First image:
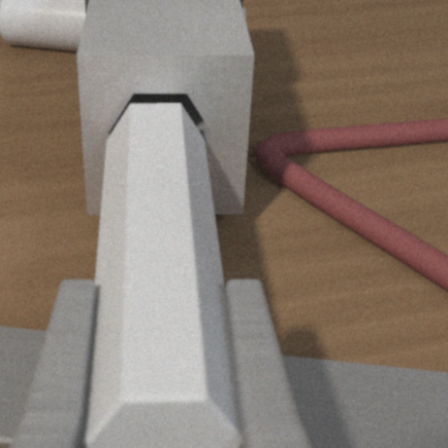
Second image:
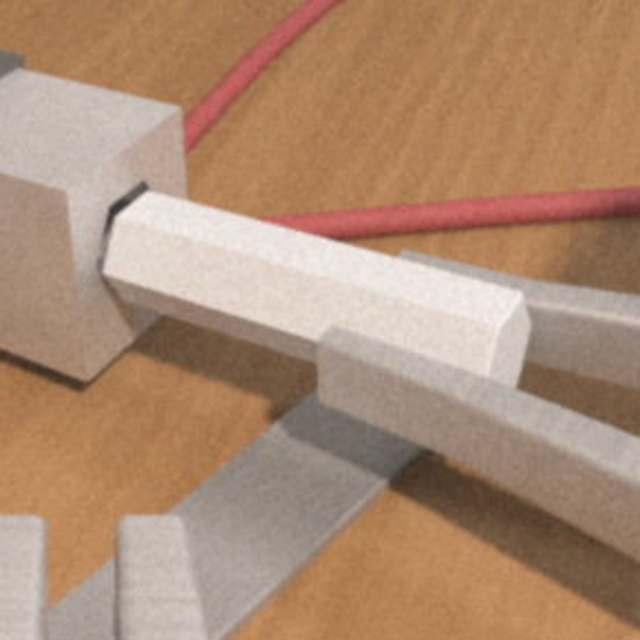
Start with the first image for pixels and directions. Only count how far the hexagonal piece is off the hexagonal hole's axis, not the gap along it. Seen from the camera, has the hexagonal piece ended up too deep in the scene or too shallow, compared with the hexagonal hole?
Too deep

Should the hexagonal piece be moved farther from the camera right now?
No

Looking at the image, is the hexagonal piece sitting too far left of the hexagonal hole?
Yes

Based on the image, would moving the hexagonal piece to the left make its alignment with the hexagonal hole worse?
Yes

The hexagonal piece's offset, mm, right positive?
-1.0 mm
